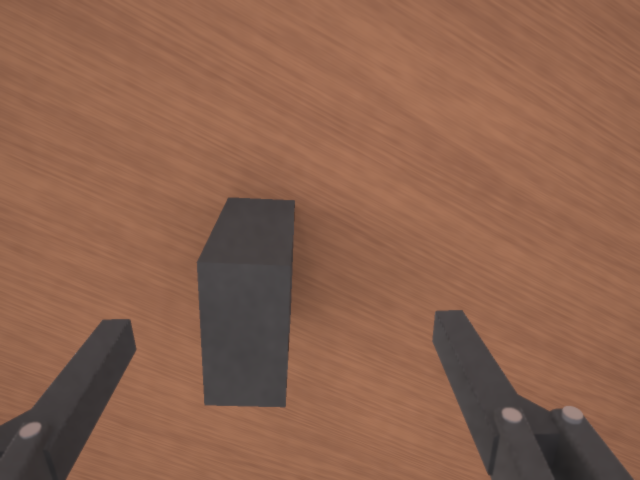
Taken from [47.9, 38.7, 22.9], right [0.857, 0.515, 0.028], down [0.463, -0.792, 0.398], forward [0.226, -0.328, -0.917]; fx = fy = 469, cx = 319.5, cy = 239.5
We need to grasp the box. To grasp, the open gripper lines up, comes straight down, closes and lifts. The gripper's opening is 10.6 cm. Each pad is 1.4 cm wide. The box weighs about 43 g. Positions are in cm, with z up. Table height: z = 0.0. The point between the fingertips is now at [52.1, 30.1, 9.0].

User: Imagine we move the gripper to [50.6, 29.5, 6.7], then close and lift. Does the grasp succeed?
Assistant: Yes.
